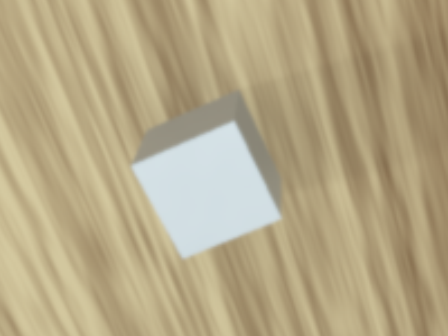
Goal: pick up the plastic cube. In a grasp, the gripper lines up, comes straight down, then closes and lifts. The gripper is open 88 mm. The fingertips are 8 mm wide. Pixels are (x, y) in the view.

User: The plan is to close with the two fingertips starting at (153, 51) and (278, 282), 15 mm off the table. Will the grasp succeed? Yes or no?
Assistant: Yes
